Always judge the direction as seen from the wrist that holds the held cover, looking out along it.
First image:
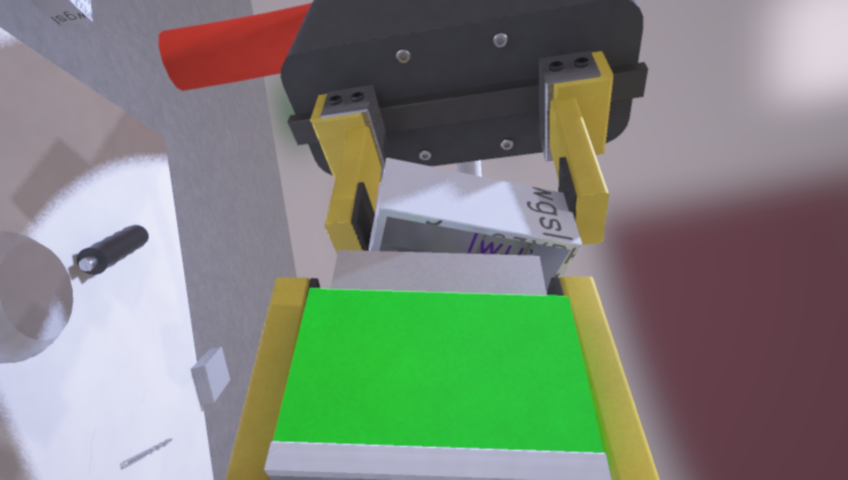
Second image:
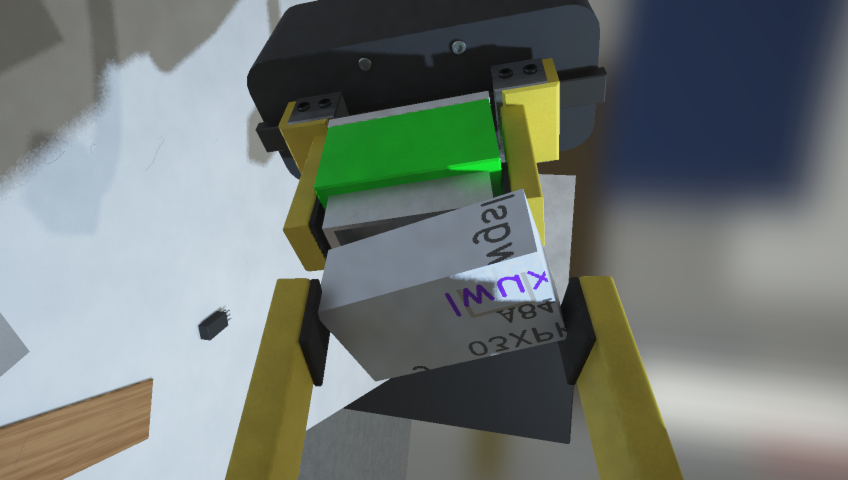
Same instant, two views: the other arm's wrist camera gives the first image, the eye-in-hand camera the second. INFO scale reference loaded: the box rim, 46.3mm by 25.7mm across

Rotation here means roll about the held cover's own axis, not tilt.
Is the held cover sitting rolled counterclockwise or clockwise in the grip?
Counterclockwise

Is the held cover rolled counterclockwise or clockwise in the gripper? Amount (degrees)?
Counterclockwise, 23°

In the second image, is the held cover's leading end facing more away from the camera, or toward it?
Away
